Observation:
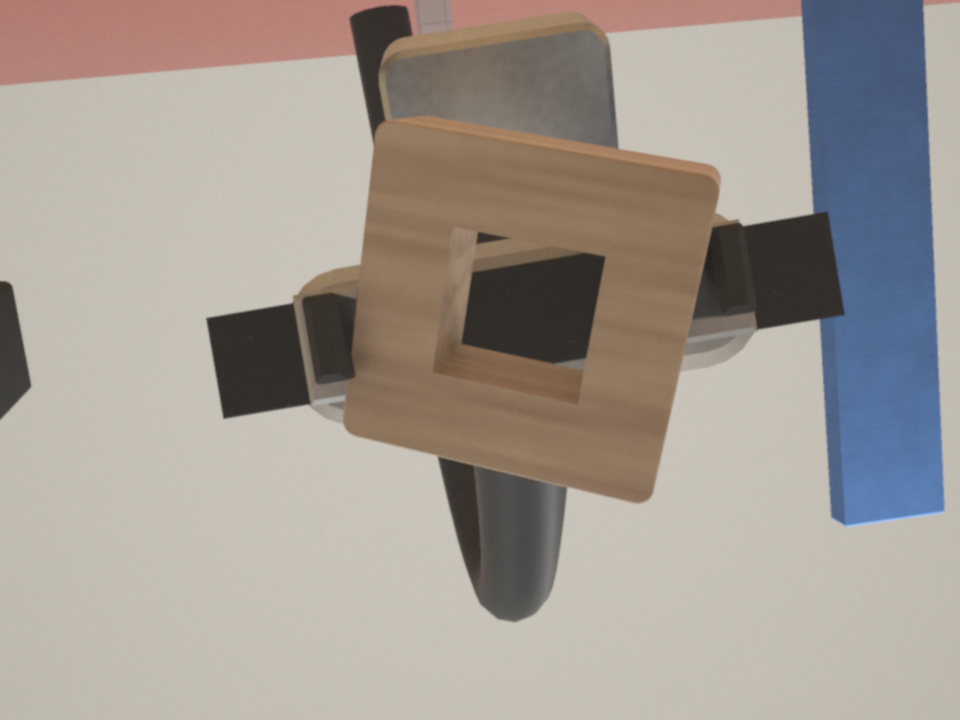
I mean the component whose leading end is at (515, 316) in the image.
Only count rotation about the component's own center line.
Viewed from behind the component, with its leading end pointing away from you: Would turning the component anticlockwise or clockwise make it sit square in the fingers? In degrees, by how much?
19° clockwise

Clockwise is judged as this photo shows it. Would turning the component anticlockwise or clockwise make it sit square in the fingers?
anticlockwise

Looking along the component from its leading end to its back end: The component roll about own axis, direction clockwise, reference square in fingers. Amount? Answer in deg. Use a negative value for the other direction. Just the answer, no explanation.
19
